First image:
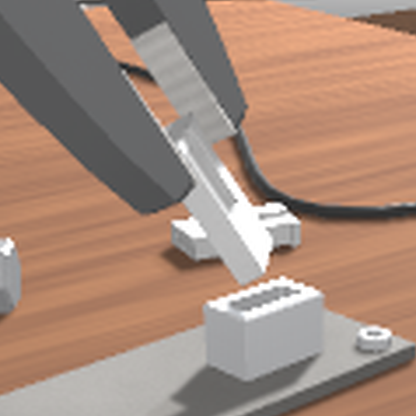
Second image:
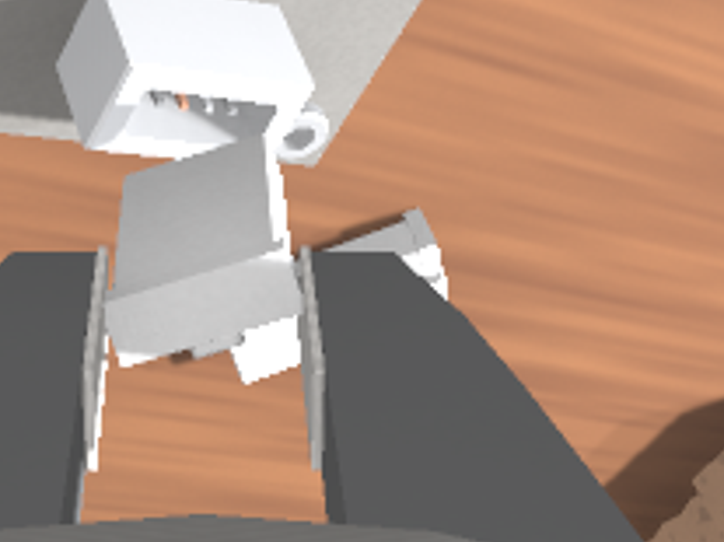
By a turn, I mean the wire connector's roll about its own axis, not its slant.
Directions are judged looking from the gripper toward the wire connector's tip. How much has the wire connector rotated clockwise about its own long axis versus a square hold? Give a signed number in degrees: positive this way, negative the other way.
-18
